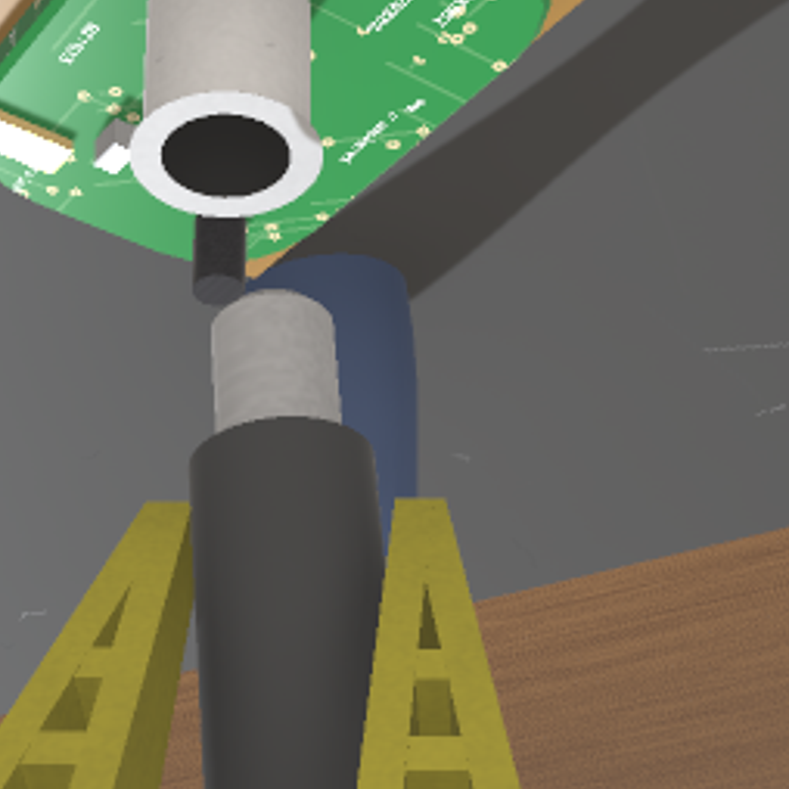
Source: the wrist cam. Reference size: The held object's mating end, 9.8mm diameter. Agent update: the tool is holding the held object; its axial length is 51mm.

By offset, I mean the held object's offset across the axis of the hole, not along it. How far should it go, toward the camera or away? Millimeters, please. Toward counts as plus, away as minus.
+6.7 mm
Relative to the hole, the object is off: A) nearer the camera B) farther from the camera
B
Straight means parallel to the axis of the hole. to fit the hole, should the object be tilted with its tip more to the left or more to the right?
right
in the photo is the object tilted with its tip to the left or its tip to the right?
left
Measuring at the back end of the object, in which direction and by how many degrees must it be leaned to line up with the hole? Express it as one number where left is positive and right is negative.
+4°
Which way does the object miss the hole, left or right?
right
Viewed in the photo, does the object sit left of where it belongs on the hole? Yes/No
No
